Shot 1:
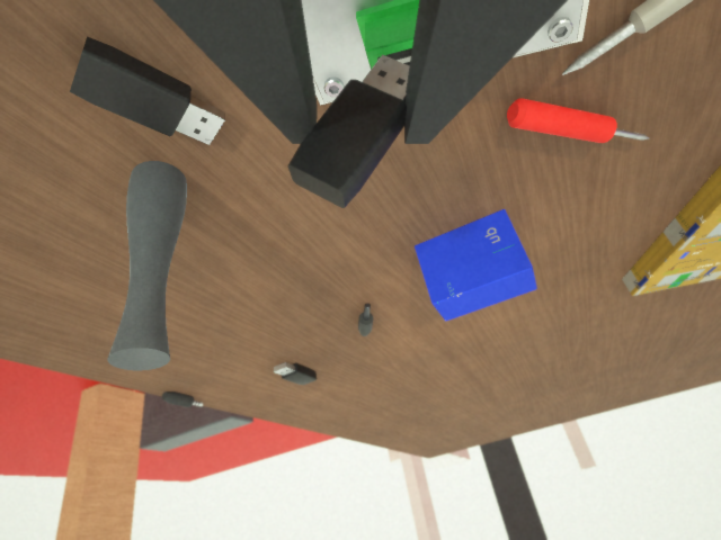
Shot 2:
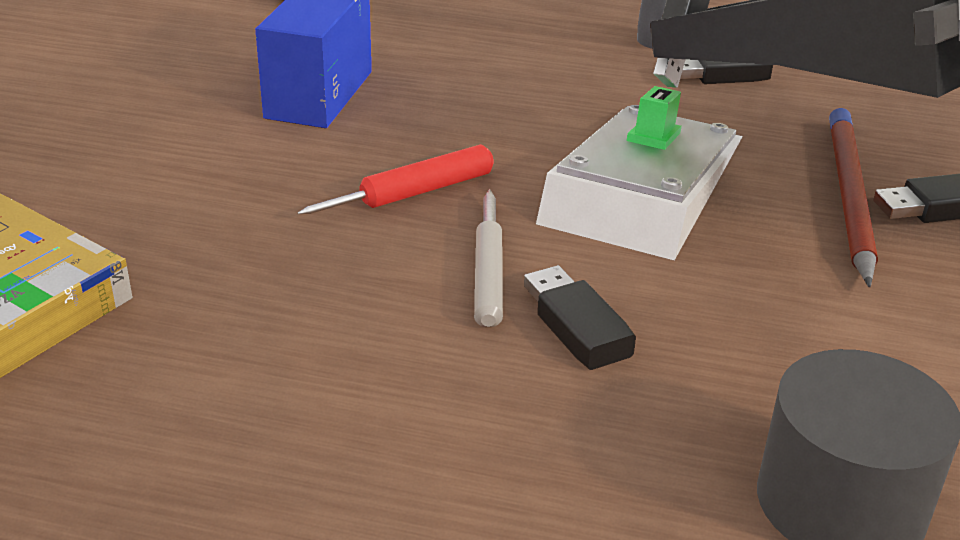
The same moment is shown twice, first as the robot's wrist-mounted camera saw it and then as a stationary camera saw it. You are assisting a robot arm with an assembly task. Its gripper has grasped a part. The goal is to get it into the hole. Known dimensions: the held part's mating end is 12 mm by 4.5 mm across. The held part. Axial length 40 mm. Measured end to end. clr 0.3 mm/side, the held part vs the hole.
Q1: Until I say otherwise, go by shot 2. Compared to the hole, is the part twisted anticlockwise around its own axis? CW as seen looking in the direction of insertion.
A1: No

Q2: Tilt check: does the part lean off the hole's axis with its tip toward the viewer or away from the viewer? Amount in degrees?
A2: 33° toward

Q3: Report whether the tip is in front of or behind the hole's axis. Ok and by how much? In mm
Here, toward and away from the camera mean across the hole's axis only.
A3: 0.1 mm in front

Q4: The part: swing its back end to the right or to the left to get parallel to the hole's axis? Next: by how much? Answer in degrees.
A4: 6° left

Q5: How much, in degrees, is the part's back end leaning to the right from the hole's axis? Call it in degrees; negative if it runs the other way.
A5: 6
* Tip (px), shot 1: (402, 69)
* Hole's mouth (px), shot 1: (402, 59)
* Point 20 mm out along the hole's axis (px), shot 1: (406, 110)
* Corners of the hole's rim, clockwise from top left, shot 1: (376, 57), (424, 44), (427, 62), (381, 74)
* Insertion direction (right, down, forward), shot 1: [0.00, -0.87, 0.50]
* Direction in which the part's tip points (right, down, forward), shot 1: [0.52, -0.81, 0.27]
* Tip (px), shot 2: (665, 81)
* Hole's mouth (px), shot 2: (661, 94)
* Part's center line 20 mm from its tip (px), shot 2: (680, 27)
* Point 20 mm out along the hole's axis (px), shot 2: (670, 38)
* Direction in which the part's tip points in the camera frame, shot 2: [-0.28, 0.95, -0.11]
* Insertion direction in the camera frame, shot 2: [-0.10, 0.90, 0.43]
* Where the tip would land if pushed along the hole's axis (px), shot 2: (663, 94)
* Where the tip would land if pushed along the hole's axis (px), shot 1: (401, 57)

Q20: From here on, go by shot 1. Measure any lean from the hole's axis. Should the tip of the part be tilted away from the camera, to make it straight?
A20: Yes

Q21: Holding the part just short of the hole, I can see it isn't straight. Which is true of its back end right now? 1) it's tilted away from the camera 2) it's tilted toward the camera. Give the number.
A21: 1
